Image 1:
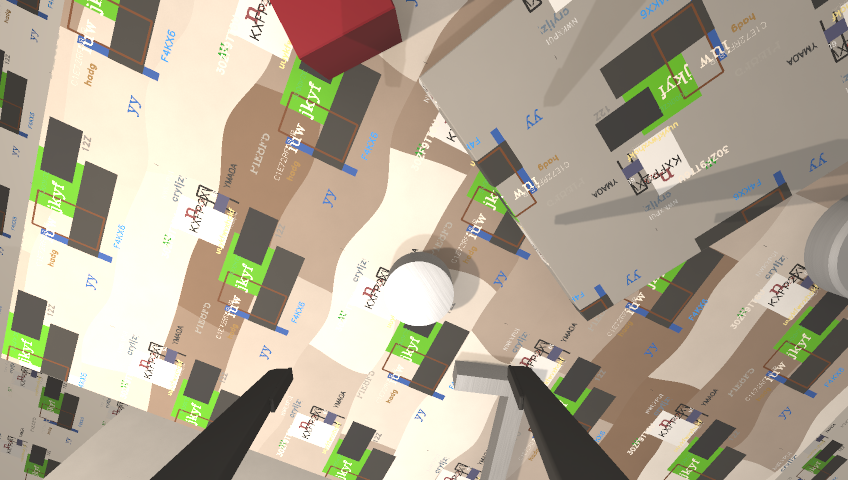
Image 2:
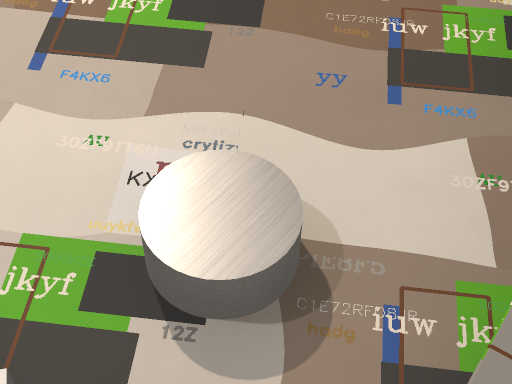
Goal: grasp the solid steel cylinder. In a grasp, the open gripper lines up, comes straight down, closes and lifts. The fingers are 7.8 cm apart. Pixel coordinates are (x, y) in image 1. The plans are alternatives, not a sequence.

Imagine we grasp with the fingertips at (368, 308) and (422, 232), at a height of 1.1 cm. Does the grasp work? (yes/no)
no

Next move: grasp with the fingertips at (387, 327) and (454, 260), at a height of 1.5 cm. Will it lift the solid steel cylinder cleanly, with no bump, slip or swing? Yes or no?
Yes

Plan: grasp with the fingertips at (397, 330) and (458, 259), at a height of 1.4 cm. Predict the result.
It's held firmly, and lifts cleanly.
